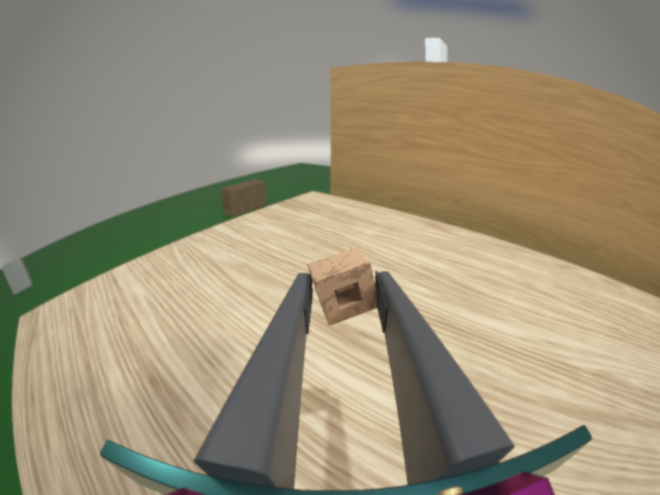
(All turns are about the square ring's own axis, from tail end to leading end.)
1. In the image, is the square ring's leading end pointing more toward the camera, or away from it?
away

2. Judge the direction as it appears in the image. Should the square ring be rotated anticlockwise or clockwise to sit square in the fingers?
clockwise

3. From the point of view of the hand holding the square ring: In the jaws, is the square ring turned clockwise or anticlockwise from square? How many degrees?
anticlockwise, 13.3°

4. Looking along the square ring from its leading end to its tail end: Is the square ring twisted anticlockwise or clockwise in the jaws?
clockwise

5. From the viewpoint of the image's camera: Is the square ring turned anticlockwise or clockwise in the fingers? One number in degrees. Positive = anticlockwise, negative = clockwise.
13.3
